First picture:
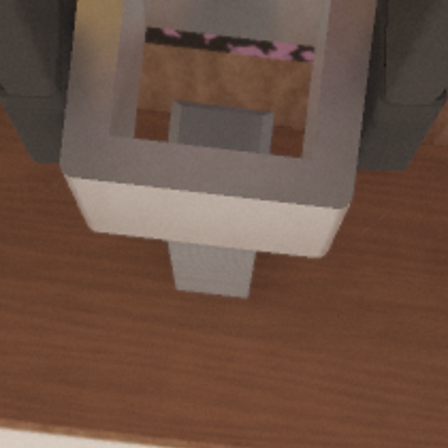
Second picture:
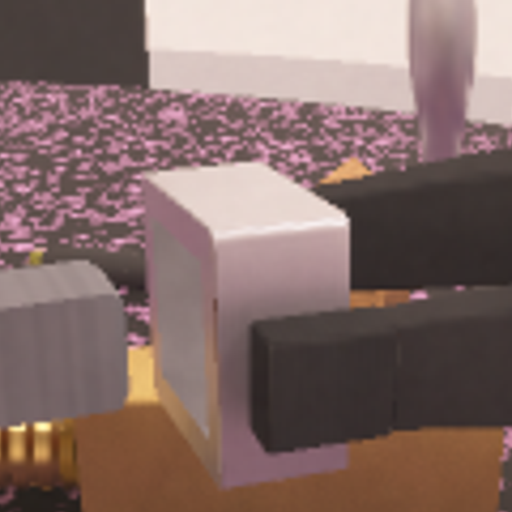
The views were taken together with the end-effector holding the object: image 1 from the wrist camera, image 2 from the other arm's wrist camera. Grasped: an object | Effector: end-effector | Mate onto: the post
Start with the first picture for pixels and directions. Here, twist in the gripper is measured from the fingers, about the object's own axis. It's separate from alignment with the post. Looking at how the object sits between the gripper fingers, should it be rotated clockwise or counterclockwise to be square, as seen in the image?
Counterclockwise
